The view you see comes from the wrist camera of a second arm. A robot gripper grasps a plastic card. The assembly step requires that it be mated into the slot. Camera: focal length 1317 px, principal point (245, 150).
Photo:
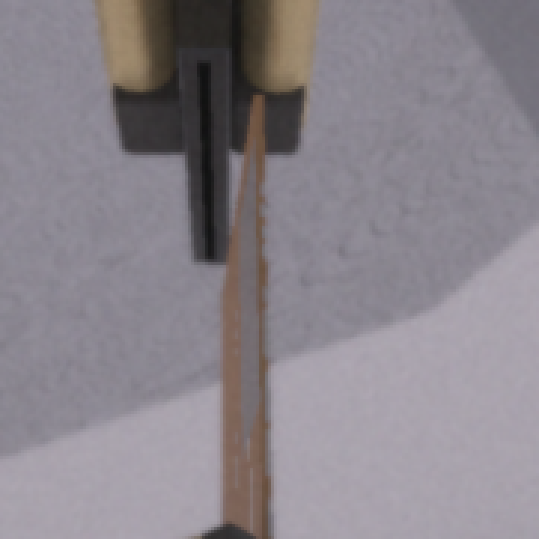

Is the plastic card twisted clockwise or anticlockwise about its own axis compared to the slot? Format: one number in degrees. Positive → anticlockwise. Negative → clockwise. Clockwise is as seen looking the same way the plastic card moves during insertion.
-4
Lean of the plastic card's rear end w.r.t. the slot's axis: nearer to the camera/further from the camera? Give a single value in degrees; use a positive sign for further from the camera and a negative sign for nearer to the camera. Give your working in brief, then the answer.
If it were straight, the plastic card would be seen about 67° from end-on
It's seen about 65° from end-on
Its rear end leans 67 - 65 = 2° nearer to the camera, so its tip points further from the camera
So: -2
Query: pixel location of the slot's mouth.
(207, 176)
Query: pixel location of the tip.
(238, 212)
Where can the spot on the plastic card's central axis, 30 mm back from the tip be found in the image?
(242, 475)
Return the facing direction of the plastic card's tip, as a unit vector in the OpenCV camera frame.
[-0.01, -0.89, 0.46]
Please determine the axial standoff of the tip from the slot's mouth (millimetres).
4.1 mm
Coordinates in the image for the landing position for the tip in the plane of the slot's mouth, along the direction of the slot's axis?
(239, 180)
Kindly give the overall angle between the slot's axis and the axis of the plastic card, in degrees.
3°
